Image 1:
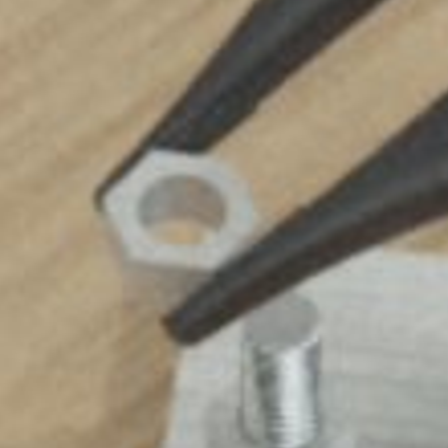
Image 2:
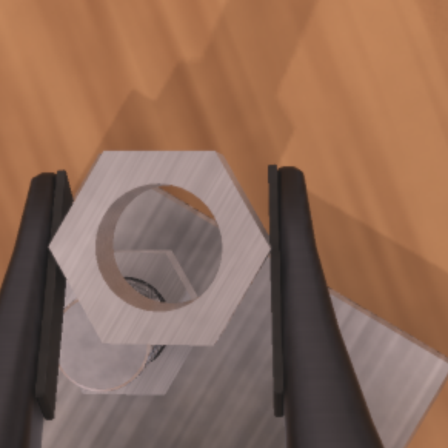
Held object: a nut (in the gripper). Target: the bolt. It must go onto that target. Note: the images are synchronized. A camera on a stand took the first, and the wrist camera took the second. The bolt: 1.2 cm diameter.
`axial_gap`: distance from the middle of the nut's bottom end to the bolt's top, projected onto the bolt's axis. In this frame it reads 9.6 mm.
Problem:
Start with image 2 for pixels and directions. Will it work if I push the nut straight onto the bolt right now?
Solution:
Not yet. Tilt the nut's back end 3° right, pivoting on its leading end. Shift the nut 9.0 mm left and 11.8 mm down in the image. Then slide it straight on.
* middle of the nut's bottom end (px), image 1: (181, 254)
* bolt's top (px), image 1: (282, 319)
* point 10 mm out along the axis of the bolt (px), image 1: (283, 274)
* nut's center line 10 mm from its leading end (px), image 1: (182, 210)
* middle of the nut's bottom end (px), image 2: (171, 244)
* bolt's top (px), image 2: (100, 342)
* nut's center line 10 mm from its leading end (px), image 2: (158, 247)
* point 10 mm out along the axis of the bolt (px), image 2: (87, 353)
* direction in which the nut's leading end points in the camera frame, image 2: [0.10, -0.01, 0.99]
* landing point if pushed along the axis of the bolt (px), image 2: (178, 241)
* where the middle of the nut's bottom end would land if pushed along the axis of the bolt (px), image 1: (182, 297)
